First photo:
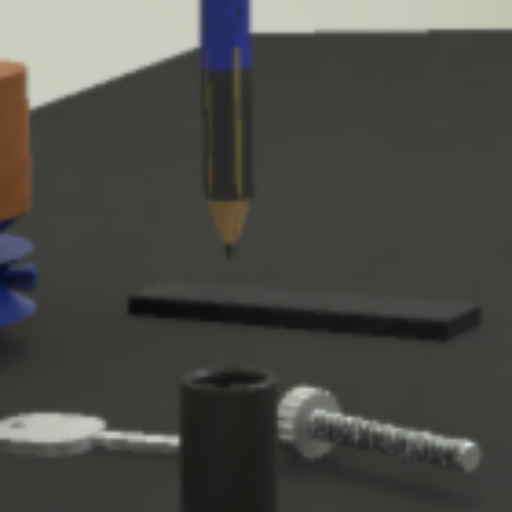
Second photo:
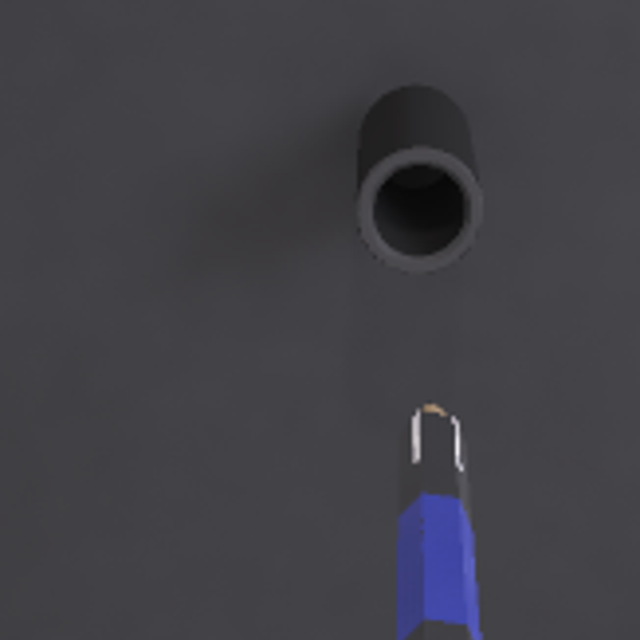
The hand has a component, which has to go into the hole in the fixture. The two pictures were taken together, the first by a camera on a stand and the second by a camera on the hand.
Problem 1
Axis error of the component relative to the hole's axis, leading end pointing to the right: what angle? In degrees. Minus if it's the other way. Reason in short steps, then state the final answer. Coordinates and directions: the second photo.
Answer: Leading end at (430, 404)
50 mm back along its center line: (438, 612)
If it were straight, that would be at (443, 612)
The difference has a component of 5.9 px to the left
At about 10.06 px/mm, that's 5.9 / 10.06 = 0.6 mm
Its tail end leans asin(0.6 / 50) = 1° that way, so its leading end points to the right
So: +1

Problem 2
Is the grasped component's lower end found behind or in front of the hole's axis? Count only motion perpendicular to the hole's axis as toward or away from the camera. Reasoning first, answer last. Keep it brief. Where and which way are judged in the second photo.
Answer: The second photo: leading end at (430, 404), hole at (419, 213)
The first photo: leading end at (230, 257), hole at (228, 377)
Let g be the gap along the axis, d the offset away from the second photo's camera, and s the offset to the right in the second photo
s ≈ -0.2 mm
In the second photo it looks 23.5 mm out along the axis: 0.3 g + 0.95 d = 23.5
In the first photo it looks 20.2 mm out along the axis: 0.97 g - 0.23 d + 0.01 s = 20.2
Solving: g = 24.8 mm, d = 16.9 mm
So: Behind
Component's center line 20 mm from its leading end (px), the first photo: (227, 138)
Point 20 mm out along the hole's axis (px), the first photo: (226, 266)
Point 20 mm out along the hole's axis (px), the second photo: (422, 263)
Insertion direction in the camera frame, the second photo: [0.02, -0.54, 0.84]
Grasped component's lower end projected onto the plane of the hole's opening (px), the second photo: (425, 331)
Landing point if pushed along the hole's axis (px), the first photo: (231, 400)
